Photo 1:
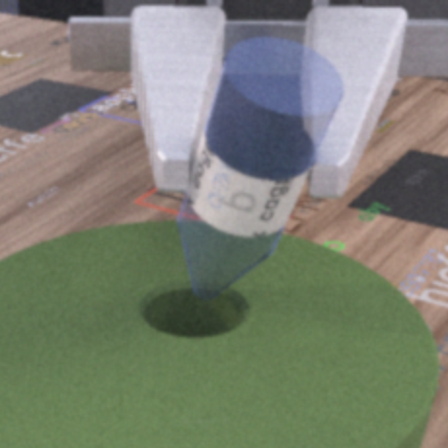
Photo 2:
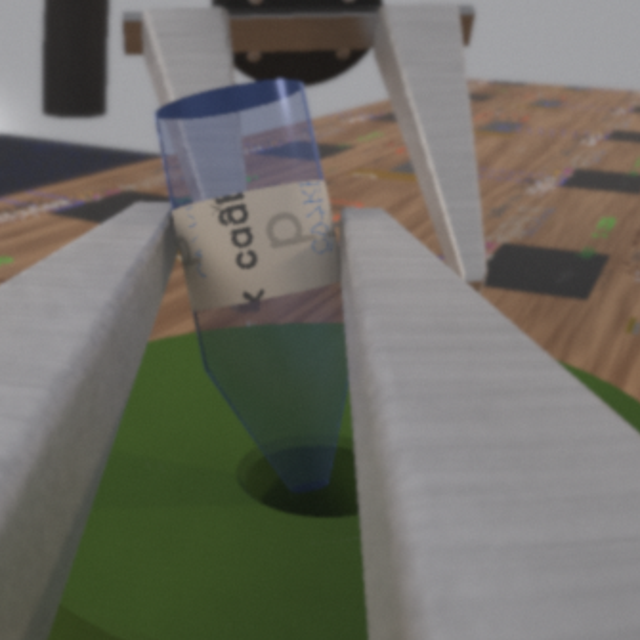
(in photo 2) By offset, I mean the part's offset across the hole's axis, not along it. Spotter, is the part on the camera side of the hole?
Yes

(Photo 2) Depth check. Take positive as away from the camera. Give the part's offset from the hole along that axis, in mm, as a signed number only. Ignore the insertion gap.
-6.8

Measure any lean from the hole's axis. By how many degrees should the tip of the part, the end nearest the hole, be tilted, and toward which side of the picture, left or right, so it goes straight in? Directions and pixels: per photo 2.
13.8° to the left

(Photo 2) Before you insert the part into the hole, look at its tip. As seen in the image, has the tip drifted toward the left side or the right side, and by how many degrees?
The right side, 13.8 degrees

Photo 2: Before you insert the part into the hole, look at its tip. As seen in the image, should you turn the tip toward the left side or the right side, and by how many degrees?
The left side, 13.8 degrees

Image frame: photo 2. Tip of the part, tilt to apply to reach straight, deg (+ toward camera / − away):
-15.9°

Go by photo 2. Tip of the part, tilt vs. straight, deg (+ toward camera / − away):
15.9°

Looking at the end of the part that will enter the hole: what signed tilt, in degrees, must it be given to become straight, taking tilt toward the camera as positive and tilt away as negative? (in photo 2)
-15.9°

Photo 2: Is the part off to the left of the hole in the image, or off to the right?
It's off to the left.

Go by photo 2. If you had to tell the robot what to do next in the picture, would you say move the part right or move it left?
I'd say move it right.
